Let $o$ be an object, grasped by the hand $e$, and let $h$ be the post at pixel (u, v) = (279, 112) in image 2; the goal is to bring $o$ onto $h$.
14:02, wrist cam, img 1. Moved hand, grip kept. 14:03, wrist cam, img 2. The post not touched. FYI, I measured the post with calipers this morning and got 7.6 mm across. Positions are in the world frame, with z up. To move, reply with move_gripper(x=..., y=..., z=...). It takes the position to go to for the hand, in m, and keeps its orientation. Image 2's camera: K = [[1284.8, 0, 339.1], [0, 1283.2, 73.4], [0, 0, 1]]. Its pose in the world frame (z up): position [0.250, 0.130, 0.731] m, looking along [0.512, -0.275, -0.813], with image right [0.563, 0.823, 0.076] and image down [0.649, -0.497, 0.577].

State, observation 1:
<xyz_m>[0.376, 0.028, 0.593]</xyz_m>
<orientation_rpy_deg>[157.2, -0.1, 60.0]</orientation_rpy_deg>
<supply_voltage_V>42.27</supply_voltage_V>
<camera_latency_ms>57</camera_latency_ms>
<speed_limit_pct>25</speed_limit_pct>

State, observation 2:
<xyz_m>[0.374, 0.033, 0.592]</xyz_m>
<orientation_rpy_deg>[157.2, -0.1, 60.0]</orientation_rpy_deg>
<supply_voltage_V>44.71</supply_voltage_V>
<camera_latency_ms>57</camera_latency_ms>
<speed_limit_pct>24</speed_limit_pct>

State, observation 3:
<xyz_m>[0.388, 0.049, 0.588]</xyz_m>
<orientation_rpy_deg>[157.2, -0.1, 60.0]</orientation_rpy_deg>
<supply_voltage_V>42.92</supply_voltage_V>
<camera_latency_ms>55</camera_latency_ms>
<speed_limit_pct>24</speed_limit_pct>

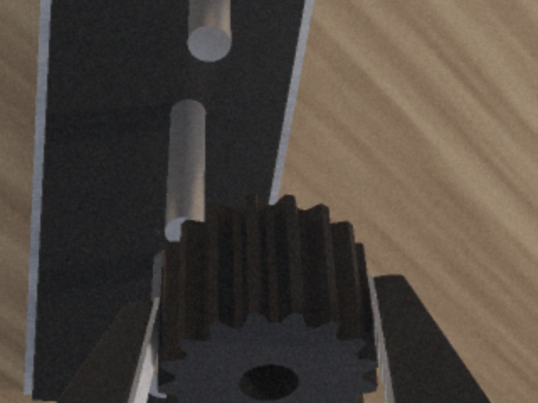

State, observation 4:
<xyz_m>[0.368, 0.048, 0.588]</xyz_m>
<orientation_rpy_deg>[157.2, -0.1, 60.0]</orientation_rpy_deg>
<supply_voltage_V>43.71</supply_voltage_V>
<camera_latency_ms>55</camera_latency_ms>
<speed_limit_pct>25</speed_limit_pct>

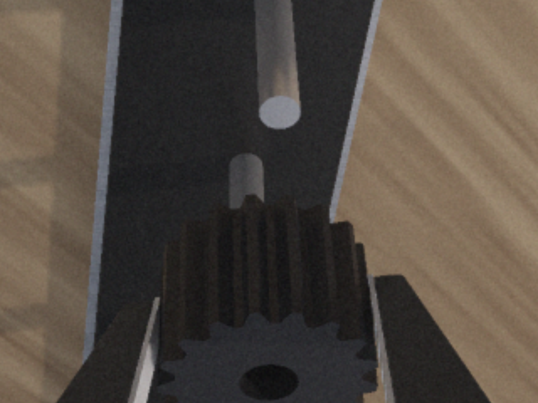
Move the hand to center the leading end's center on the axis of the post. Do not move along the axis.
move_gripper(x=0.370, y=0.052, z=0.588)

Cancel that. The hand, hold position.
move_gripper(x=0.368, y=0.048, z=0.588)
